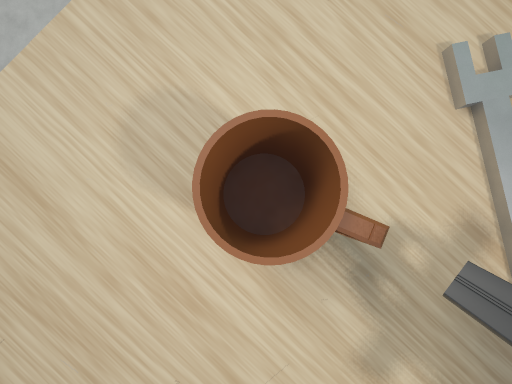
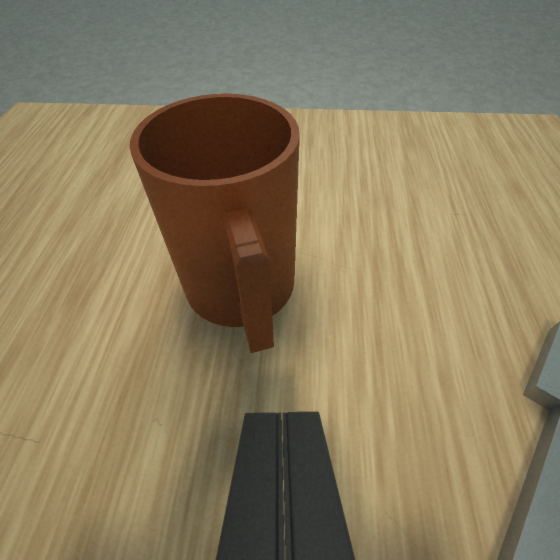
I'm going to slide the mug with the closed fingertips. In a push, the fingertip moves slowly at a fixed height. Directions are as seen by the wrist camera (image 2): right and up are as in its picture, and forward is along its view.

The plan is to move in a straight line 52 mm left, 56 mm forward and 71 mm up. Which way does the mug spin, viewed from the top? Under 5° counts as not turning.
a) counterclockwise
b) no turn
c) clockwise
c
